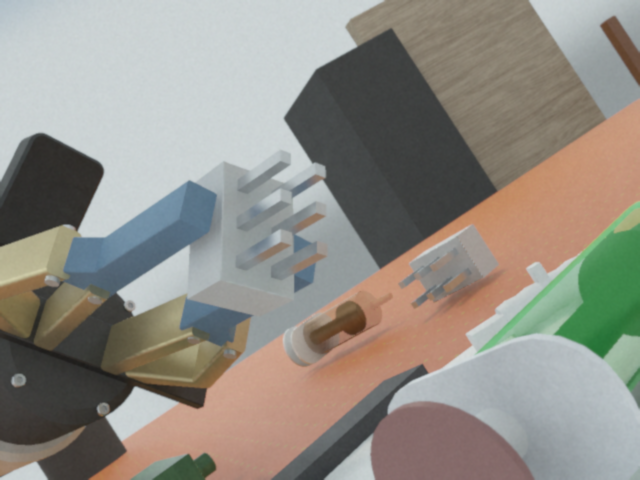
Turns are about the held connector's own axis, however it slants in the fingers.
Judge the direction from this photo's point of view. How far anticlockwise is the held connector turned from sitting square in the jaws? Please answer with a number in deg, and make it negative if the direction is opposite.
10
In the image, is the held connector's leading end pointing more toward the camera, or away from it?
toward
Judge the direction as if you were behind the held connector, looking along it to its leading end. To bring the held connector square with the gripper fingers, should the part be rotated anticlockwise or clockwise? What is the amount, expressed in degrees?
10° anticlockwise
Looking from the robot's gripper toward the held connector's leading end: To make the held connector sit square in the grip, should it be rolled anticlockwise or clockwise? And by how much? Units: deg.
10° anticlockwise
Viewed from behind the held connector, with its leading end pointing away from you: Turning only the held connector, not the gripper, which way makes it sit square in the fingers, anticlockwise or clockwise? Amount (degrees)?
10° anticlockwise
